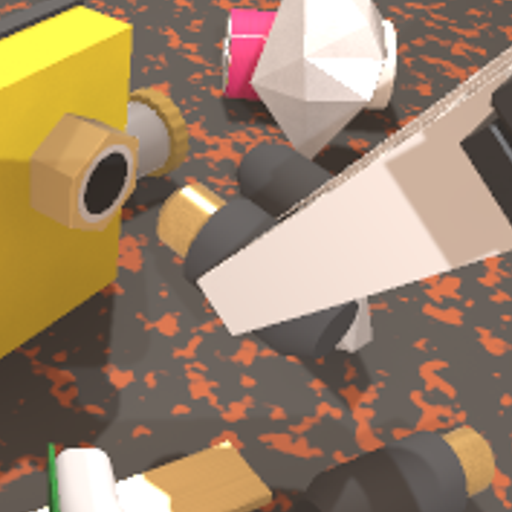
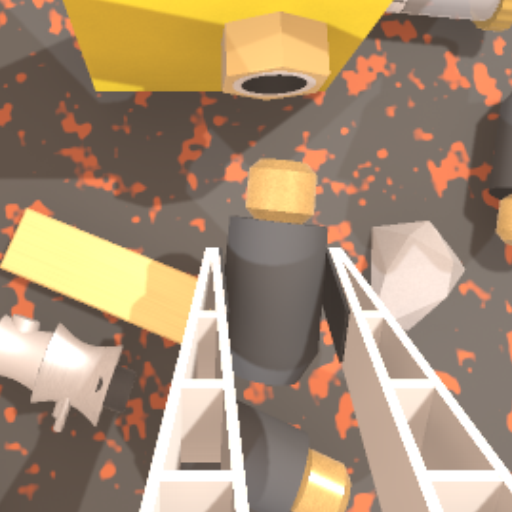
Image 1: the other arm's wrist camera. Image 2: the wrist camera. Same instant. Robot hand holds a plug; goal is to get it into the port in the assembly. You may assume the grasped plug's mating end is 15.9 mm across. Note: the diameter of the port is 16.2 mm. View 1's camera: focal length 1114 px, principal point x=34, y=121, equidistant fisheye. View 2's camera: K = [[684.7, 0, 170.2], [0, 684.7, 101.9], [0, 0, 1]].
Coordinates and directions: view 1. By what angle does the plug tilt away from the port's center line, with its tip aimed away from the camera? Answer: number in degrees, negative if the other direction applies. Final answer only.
0
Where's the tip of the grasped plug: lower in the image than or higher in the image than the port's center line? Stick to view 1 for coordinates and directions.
Higher
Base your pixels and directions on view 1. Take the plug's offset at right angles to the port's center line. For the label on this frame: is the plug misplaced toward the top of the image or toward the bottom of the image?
Top
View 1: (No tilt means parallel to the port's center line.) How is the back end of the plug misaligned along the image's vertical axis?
Tilted down
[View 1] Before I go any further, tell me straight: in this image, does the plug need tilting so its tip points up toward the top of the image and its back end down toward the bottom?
No
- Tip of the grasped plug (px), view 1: x=175, y=207
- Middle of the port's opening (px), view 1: x=106, y=183
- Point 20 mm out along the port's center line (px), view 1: x=172, y=216
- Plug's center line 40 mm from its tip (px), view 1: x=305, y=307
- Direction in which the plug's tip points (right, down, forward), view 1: [-0.64, -0.50, 0.58]
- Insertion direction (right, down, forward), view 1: [-0.73, -0.35, 0.59]
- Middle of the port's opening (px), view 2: x=274, y=84
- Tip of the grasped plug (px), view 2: x=283, y=161
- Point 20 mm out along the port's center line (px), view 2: x=277, y=164
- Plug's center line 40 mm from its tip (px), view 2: x=268, y=336
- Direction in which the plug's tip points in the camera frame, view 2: [0.11, -0.98, 0.14]
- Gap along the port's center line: 19.7 mm
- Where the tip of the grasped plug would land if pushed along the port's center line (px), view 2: x=280, y=82
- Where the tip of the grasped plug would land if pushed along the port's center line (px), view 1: x=109, y=175
